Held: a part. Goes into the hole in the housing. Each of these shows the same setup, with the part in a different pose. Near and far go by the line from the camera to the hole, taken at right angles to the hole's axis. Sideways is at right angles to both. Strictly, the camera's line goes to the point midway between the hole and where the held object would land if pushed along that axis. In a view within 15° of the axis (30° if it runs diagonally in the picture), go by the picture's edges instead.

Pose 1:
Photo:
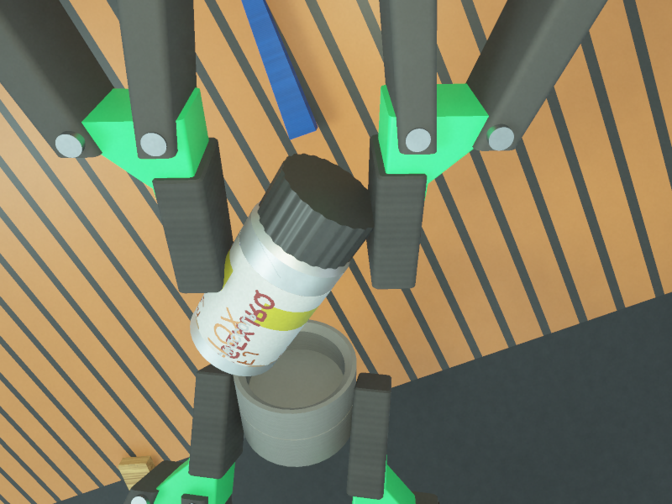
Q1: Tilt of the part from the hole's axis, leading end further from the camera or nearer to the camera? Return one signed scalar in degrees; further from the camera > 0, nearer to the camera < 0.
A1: 8

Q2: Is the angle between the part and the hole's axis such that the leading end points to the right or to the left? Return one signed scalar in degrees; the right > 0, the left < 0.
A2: -29
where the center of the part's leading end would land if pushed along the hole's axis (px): [237, 359]
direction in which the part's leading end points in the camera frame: [-0.50, 0.69, 0.53]
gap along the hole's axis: 7.8 mm

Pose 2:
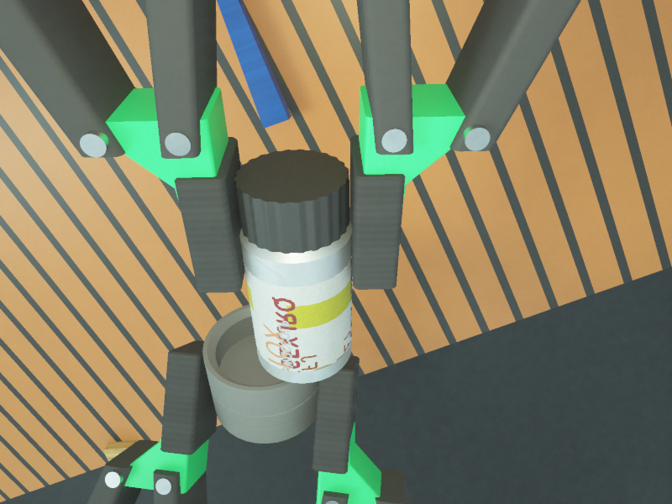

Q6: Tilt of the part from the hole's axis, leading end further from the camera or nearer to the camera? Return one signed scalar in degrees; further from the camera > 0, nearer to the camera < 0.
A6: -1

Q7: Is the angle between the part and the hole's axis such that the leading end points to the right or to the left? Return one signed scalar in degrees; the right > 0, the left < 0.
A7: 0
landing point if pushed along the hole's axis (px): [305, 358]
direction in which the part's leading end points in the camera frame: [0.02, 0.81, 0.59]
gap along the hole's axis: 3.1 mm

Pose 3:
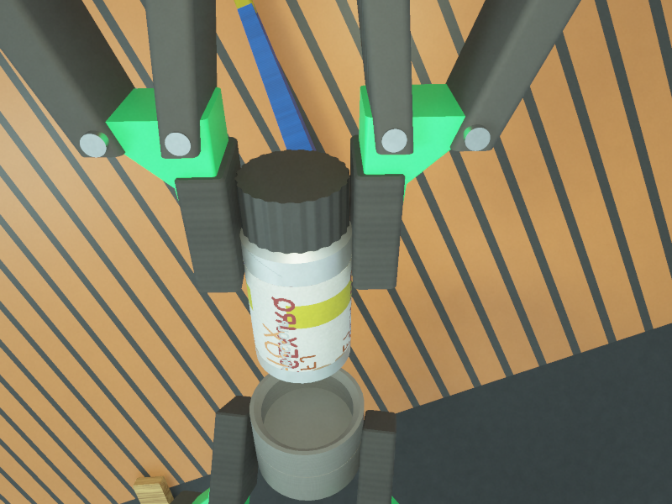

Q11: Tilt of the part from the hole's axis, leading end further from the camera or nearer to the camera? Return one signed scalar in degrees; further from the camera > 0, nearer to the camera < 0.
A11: 0

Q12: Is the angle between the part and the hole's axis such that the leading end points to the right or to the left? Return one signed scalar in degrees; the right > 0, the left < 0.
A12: 0
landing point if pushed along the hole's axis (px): [307, 403]
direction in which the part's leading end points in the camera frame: [0.01, 0.81, 0.59]
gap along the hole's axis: 22.4 mm

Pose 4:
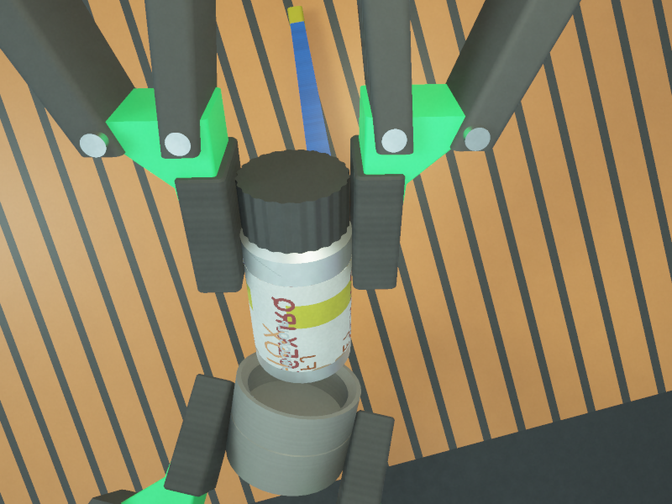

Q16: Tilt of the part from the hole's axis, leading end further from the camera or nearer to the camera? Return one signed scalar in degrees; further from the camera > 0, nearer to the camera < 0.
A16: 18

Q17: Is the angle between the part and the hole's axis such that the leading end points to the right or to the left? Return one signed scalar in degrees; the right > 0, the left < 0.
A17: 10
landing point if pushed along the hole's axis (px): [299, 374]
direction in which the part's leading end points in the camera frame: [0.01, 0.81, 0.59]
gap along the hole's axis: 7.3 mm

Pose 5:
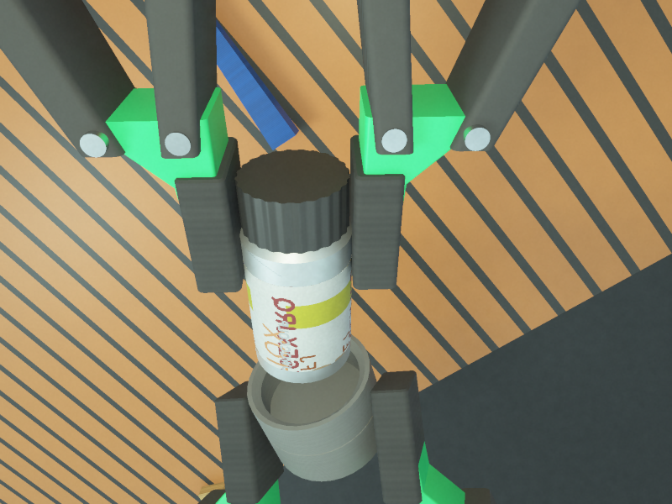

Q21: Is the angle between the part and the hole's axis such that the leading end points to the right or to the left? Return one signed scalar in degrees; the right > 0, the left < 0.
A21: -13
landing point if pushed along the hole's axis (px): [307, 359]
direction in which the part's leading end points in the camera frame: [0.01, 0.81, 0.59]
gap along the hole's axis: 3.6 mm

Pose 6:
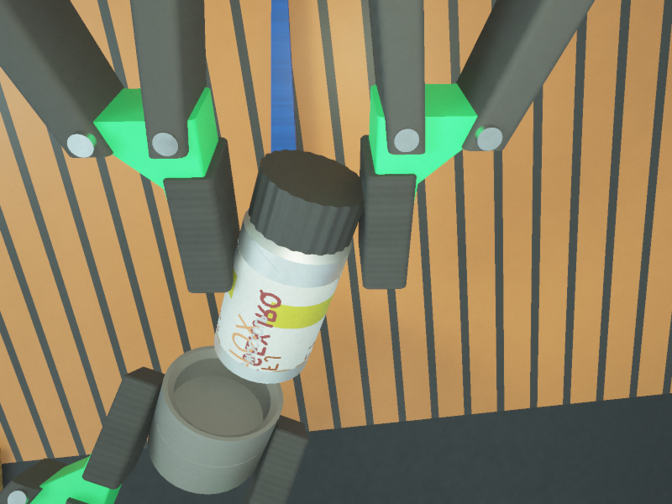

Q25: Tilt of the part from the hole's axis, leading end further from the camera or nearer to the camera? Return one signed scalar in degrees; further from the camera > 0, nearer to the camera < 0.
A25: 3

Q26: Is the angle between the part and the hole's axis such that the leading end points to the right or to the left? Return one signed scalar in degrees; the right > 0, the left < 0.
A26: 3
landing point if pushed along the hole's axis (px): [244, 393]
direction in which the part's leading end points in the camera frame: [-0.30, 0.79, 0.53]
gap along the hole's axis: 16.9 mm

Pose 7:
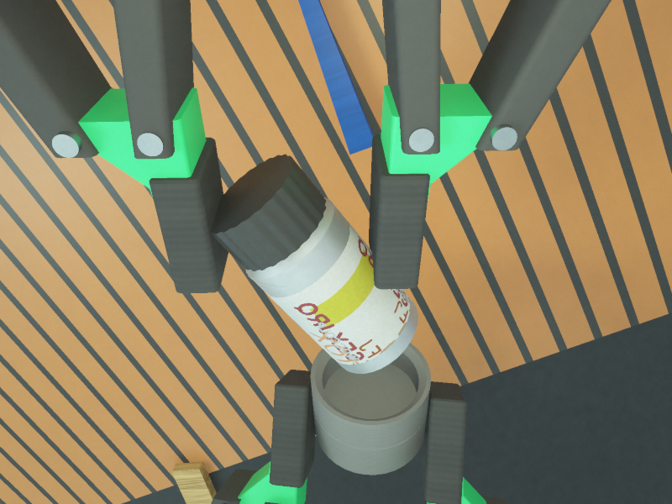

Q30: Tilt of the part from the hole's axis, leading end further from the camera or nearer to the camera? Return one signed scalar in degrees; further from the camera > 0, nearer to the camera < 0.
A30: 3

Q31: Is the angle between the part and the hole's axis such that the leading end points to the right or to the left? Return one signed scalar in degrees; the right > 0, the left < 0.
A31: 33
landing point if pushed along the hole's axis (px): [378, 373]
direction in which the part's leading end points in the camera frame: [0.57, 0.66, 0.50]
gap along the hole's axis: 15.0 mm

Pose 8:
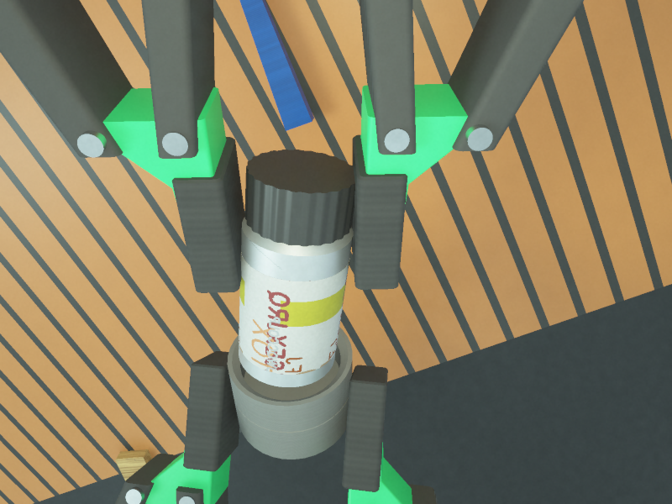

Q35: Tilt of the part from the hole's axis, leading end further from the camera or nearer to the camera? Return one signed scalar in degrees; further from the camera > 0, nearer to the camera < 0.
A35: -5

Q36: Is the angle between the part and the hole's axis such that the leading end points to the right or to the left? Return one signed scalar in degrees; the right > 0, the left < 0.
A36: -8
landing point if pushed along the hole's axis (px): [287, 362]
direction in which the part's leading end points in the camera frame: [-0.11, 0.85, 0.51]
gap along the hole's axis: 1.9 mm
